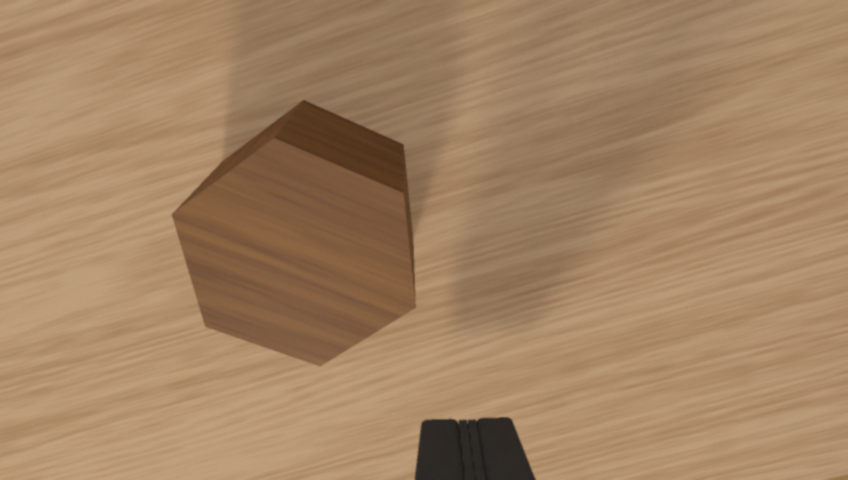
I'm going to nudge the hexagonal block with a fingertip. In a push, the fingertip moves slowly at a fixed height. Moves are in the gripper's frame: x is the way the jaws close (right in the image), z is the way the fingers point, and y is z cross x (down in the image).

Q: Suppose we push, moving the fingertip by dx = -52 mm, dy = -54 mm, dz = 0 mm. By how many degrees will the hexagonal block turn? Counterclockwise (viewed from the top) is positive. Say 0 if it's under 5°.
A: -48
